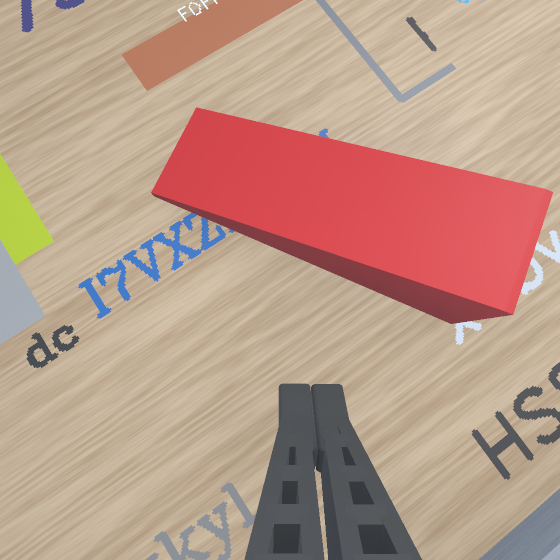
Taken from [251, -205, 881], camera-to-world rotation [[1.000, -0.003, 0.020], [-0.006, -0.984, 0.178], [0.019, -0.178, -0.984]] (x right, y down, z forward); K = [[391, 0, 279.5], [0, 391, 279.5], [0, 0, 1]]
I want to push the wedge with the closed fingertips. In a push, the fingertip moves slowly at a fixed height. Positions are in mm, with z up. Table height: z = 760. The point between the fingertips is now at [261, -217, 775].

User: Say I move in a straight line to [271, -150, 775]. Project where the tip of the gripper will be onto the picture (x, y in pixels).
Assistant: [338, 158]

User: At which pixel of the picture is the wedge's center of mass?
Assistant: [367, 219]

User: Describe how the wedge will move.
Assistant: It slides, and turns clockwise by about 35° (seen from above).

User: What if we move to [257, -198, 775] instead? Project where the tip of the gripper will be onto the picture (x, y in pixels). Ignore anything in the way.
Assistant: [295, 324]
